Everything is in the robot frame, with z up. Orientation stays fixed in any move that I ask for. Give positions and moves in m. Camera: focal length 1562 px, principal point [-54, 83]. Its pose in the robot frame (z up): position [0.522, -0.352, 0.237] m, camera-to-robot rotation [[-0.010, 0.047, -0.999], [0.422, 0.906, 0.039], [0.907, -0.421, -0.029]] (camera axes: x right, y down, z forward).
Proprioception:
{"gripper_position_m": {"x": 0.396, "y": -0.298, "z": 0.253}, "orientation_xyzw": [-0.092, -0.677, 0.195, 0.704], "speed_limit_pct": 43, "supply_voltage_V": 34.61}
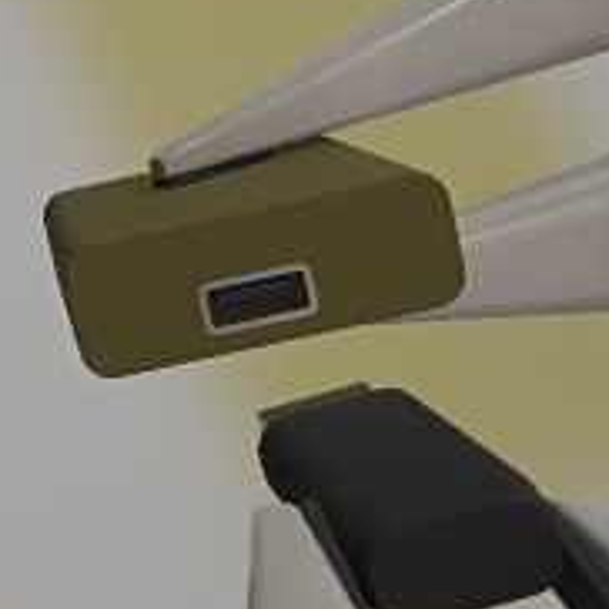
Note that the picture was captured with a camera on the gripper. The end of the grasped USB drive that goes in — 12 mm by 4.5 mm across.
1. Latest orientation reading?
[-0.092, -0.677, 0.195, 0.704]
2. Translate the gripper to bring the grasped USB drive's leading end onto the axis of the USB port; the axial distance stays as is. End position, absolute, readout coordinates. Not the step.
{"x": 0.396, "y": -0.305, "z": 0.255}
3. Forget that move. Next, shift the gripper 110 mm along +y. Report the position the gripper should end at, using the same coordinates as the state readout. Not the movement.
{"x": 0.396, "y": -0.188, "z": 0.253}
